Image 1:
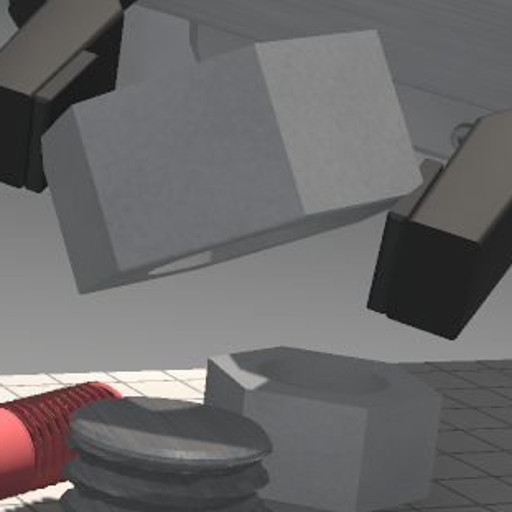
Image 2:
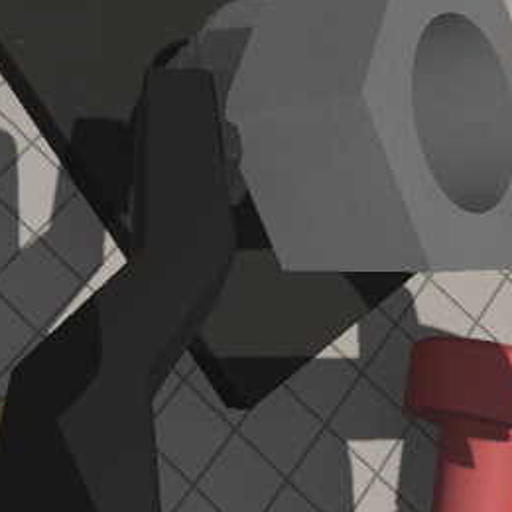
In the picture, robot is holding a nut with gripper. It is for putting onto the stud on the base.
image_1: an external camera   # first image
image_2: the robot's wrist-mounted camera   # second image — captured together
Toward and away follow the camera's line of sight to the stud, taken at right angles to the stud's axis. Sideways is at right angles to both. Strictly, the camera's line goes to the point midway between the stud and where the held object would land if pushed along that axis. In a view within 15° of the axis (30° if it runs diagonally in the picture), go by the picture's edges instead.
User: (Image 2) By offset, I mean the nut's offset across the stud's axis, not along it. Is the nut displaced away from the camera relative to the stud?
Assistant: No
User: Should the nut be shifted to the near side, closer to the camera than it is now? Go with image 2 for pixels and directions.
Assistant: No
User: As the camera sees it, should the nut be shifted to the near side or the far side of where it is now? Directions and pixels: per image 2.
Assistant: the far side
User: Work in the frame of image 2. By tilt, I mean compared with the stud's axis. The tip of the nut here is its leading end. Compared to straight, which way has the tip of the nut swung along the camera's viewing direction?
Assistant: Toward the camera
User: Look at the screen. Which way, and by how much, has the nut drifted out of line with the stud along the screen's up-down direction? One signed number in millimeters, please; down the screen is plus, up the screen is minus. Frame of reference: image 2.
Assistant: +15.1 mm
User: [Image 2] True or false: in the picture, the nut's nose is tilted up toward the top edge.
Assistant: True
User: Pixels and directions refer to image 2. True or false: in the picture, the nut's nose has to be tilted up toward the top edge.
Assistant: False
